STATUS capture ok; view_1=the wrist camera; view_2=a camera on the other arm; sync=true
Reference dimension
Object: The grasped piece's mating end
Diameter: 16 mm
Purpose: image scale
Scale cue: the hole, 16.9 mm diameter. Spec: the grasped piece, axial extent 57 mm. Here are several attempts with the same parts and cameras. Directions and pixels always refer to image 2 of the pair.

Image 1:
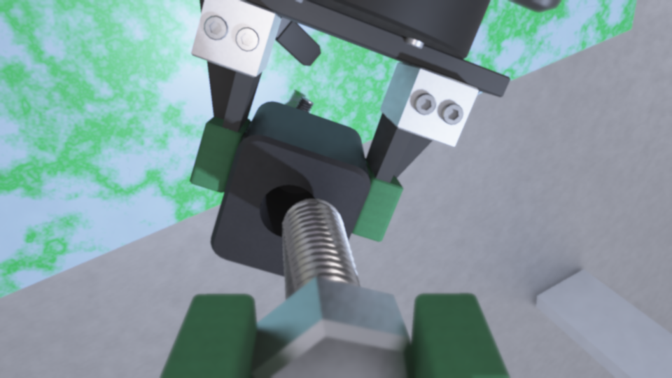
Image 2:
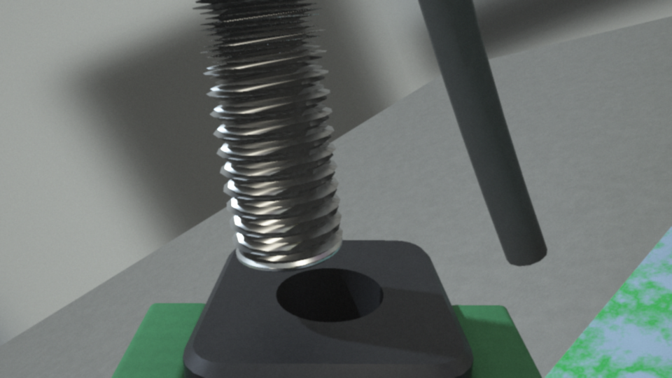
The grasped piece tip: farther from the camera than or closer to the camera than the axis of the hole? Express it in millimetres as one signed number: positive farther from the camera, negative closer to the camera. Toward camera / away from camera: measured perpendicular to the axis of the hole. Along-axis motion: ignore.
-3
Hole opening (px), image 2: [329, 292]
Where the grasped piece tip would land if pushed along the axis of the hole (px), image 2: [291, 302]
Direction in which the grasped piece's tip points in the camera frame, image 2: [0.09, 0.94, 0.32]
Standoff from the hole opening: 9 mm

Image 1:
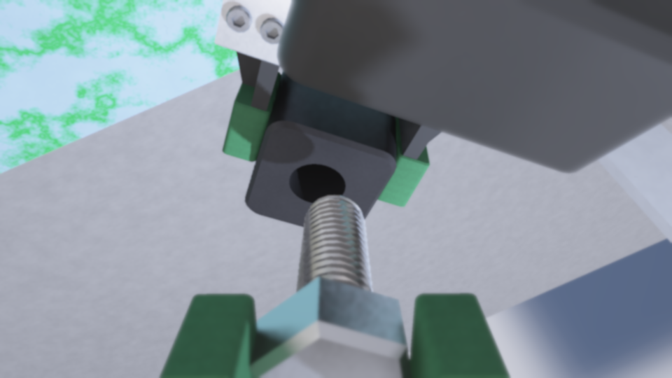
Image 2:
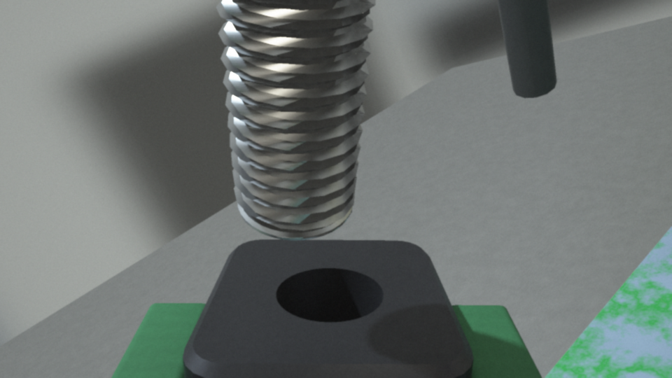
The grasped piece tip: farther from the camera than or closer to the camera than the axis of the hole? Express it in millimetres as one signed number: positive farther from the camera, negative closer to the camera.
-6
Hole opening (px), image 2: [329, 292]
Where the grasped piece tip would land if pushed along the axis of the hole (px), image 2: [297, 313]
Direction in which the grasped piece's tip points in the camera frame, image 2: [-0.06, 0.79, 0.62]
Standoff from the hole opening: 17 mm

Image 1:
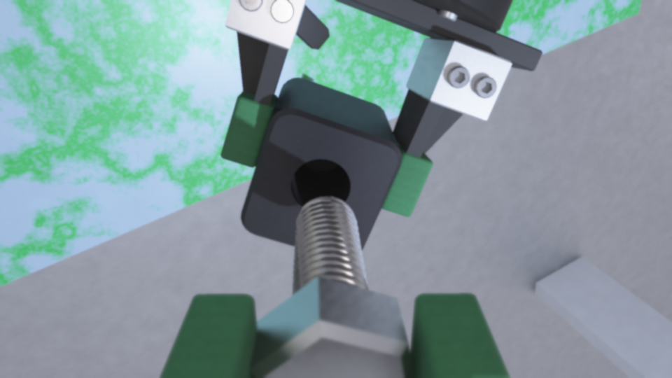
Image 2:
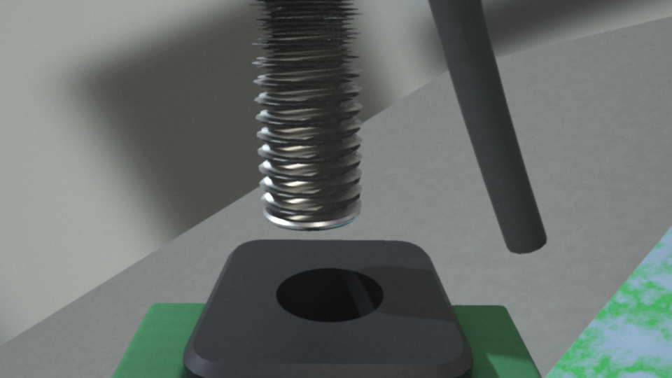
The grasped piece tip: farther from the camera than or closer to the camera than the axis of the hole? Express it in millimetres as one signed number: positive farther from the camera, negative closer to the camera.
4
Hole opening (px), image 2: [329, 292]
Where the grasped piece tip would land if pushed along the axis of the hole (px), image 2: [312, 280]
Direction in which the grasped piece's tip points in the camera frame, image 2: [0.01, 0.95, 0.31]
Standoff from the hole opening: 12 mm
